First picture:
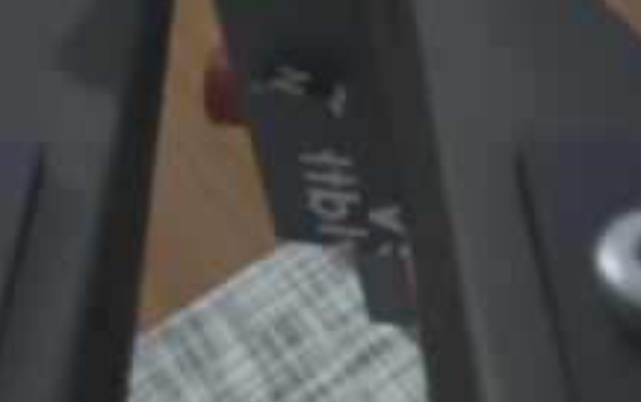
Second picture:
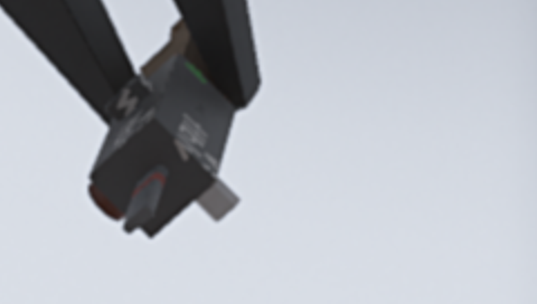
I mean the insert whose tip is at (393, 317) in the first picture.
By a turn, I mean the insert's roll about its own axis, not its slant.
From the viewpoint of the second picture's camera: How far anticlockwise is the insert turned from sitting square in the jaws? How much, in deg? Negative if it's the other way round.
+19
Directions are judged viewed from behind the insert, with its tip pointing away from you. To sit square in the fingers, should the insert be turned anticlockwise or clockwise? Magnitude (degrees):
19° anticlockwise
